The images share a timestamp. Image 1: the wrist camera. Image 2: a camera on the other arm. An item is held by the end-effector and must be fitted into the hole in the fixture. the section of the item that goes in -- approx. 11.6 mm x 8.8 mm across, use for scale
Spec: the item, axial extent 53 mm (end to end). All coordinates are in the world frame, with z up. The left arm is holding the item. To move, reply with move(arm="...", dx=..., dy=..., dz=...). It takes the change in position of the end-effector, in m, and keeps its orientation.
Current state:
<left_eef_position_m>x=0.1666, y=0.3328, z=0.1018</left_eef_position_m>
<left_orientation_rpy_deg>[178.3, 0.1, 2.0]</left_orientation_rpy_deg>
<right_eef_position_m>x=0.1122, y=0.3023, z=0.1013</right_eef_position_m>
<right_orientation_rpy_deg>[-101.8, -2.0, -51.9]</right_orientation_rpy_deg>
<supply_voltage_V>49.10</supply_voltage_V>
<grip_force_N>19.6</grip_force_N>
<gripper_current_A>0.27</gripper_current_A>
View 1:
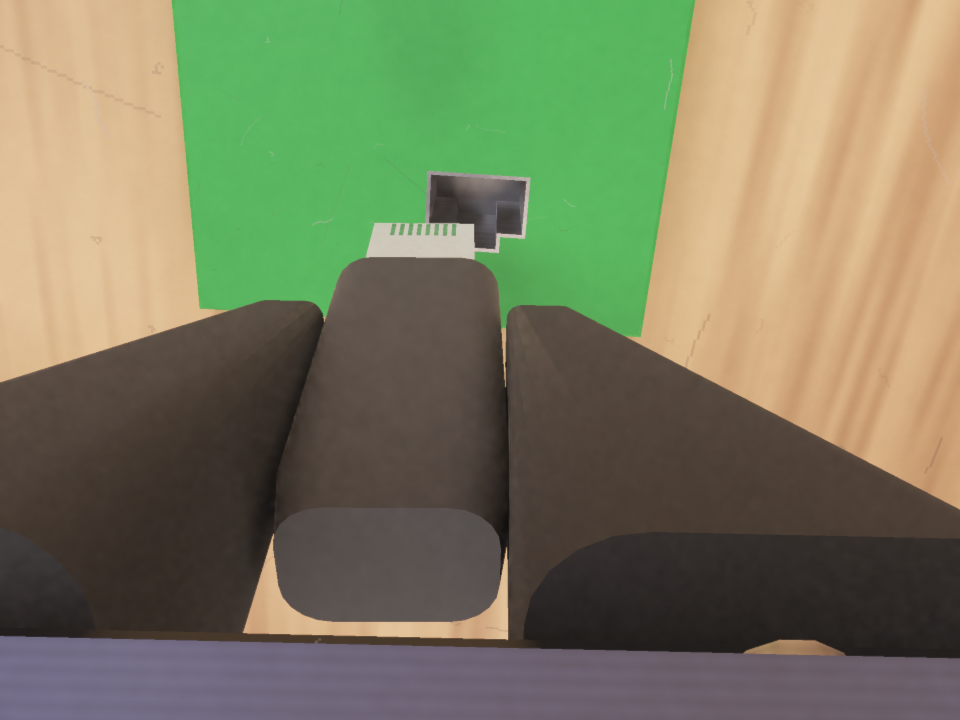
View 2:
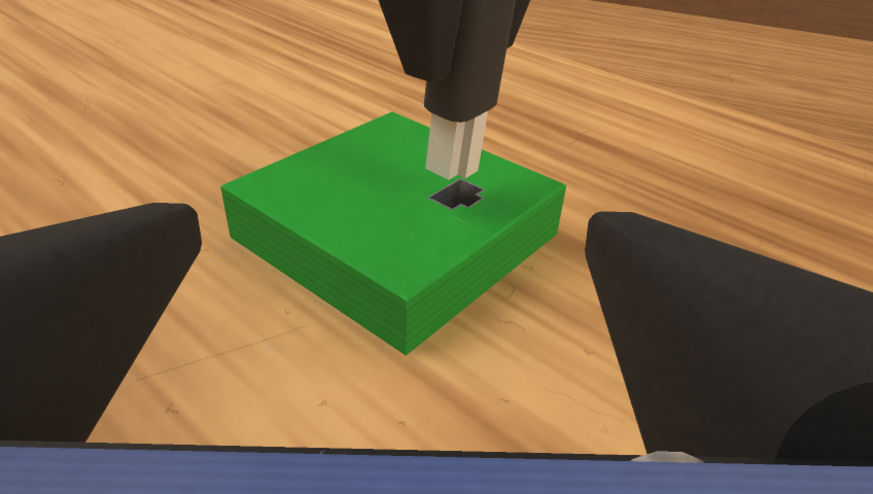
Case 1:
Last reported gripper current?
0.27 A
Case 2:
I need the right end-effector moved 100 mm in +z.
move(arm="right", dx=0.0000, dy=0.0000, dz=0.1000)
